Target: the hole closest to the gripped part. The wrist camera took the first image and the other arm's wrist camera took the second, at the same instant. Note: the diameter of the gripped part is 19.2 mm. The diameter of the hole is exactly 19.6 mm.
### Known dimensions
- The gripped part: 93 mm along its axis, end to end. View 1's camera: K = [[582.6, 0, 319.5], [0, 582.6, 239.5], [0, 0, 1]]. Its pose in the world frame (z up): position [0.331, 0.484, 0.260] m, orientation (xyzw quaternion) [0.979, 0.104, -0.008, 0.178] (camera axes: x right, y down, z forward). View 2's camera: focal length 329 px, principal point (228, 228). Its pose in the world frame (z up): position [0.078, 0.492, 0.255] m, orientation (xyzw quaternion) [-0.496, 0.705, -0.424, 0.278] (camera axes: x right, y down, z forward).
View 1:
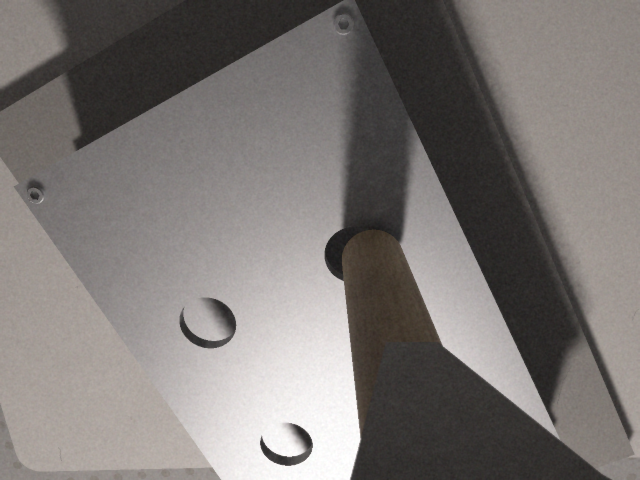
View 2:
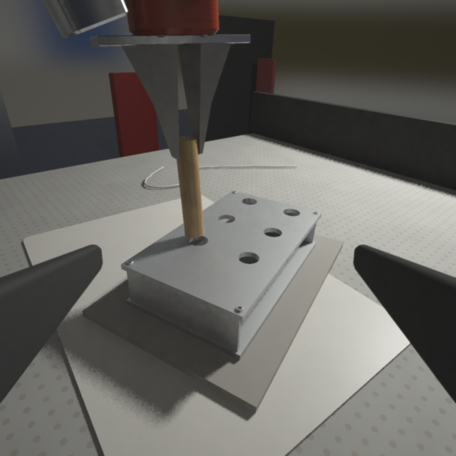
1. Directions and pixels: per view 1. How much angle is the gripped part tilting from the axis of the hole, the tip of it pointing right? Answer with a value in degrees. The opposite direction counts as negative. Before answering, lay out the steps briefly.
Tip at (372, 259)
50 mm back along its center line: (391, 332)
If it were straight, that would be at (379, 341)
The difference has a component of 12.0 px right
At about 4.38 px/mm, that's 12.0 / 4.38 = 2.7 mm
Its back end leans asin(2.7 / 50) = 3° that way, so its tip points left
Answer: -3
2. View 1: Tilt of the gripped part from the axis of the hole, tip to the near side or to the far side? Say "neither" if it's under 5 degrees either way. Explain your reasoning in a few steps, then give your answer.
If it were straight, the gripped part would be seen about 22° from end-on
It's seen about 20° from end-on
Its back end leans 22 - 20 = 2° to the near side, so its tip points to the far side
Answer: neither
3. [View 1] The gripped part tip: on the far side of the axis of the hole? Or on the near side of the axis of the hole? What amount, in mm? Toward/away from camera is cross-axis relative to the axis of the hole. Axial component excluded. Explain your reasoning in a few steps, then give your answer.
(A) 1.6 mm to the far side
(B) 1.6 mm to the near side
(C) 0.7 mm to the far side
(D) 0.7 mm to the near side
View 1: tip at (372, 259), hole at (354, 255)
View 2: tip at (194, 233), hole at (198, 240)
Let g be the gap along the axis, d the offset away from view 1's camera, and s the offset to the right in view 1
s ≈ 5.6 mm
In view 1 it looks 1.3 mm out along the axis: 0.37 g + 0.93 d - 0.04 s = 1.3
In view 2 it looks 7.2 mm out along the axis: 0.85 g + 0.27 d + 0.44 s = 7.2
Solving: g = 5.8 mm, d = -0.7 mm
Answer: D
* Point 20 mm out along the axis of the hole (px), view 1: (355, 281)
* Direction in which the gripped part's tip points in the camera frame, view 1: [0.00, -0.31, 0.95]
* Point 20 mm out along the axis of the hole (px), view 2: (197, 222)
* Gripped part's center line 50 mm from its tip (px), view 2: (190, 185)
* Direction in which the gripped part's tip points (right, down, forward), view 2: [0.03, 0.88, 0.47]
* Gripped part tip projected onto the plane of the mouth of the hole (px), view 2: (194, 238)
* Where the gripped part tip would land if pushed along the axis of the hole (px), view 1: (372, 252)
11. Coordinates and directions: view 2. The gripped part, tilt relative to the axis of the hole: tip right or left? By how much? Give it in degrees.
Right, 4 degrees
